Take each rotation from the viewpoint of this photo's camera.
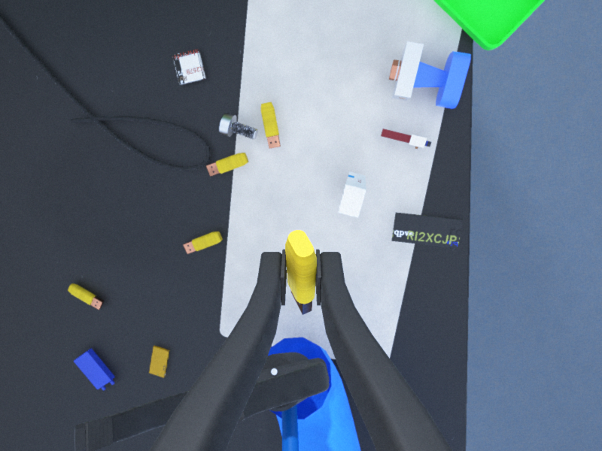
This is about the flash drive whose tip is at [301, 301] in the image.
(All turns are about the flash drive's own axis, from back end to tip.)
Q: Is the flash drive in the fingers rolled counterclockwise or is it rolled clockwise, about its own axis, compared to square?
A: Counterclockwise
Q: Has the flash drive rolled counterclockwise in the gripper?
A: Yes
